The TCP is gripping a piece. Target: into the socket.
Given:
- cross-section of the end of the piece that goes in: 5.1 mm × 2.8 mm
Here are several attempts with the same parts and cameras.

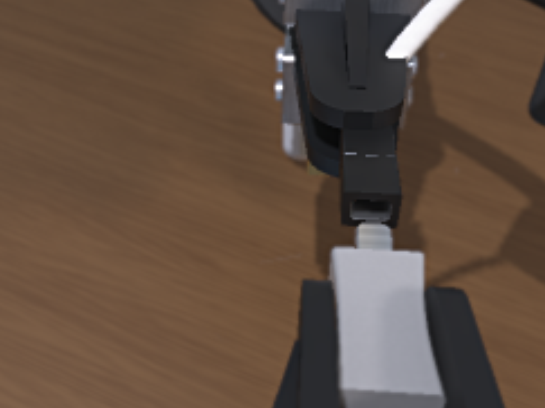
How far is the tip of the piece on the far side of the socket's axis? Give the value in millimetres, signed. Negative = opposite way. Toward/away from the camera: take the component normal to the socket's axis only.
0.0
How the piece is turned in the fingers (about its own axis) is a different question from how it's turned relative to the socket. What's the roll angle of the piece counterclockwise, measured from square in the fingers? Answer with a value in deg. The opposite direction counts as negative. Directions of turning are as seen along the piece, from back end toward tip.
1
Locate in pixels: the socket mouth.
[370, 210]

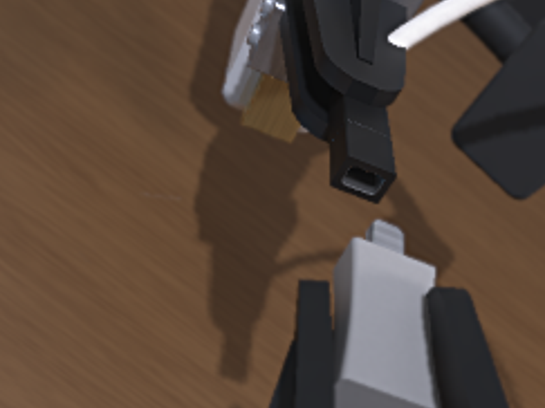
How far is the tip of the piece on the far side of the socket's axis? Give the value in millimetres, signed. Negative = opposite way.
1.4
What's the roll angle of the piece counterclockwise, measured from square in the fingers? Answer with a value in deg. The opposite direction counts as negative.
-19
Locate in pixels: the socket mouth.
[363, 180]

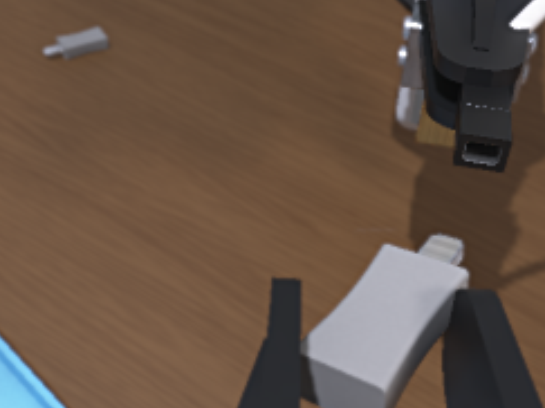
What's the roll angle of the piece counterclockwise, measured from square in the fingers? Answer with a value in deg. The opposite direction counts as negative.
7
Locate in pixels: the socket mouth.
[482, 153]

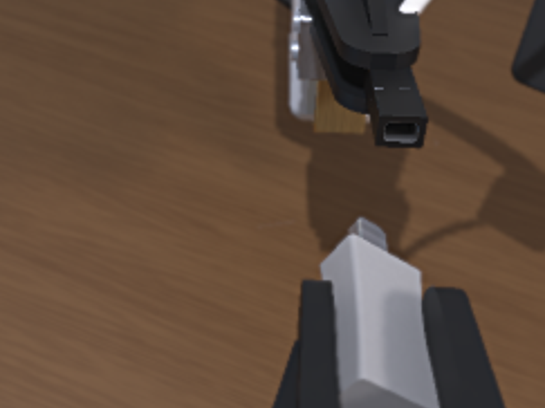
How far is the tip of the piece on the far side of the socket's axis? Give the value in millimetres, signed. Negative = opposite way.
-3.3
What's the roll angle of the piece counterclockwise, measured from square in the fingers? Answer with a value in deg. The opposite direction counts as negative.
-31
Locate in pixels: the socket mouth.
[401, 132]

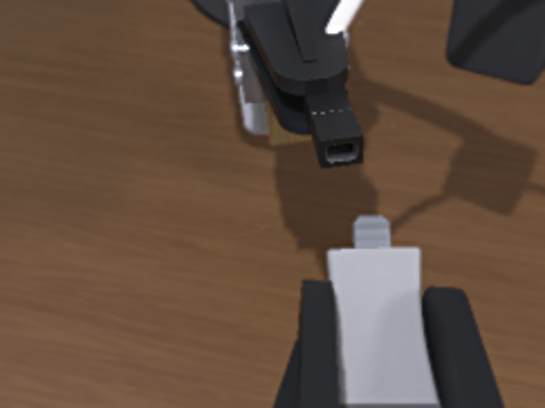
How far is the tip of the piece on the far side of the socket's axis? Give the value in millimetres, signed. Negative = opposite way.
-11.9
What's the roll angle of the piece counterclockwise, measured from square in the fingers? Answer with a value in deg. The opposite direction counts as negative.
8
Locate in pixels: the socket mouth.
[341, 152]

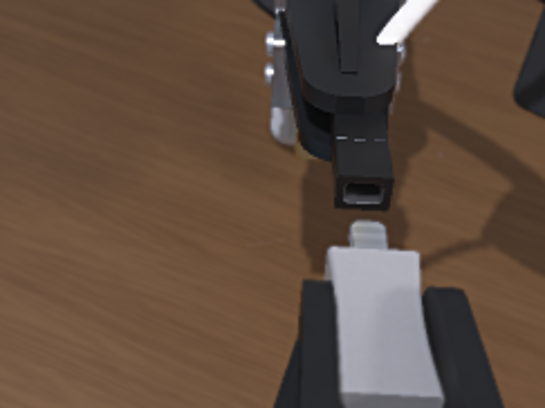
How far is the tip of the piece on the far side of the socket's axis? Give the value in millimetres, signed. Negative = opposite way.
0.0
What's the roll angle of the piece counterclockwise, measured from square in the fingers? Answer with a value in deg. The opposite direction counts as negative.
0
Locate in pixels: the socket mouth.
[363, 193]
